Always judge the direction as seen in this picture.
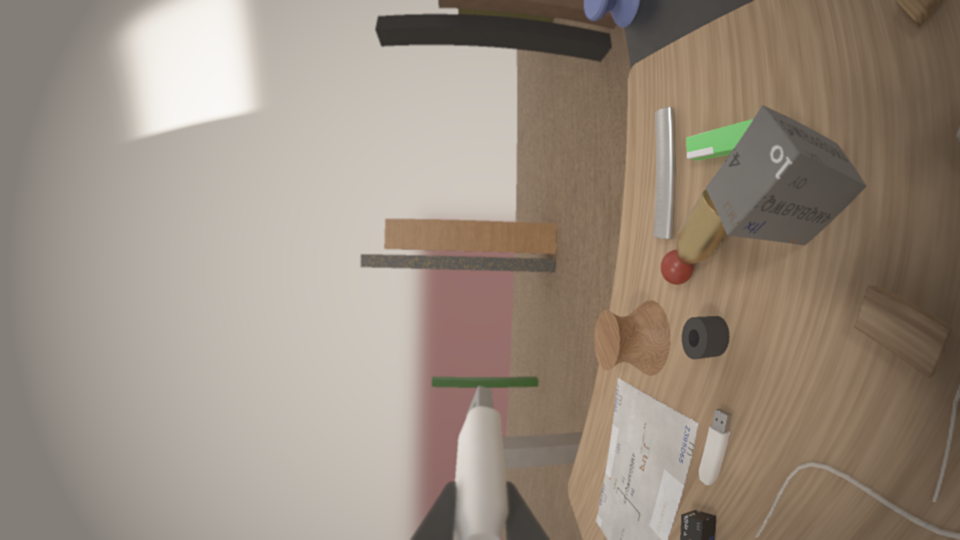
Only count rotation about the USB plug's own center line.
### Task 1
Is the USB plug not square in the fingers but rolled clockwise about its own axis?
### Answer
Yes

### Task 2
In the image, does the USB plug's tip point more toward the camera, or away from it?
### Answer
Away

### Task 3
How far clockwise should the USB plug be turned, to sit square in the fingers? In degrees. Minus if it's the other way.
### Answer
-18
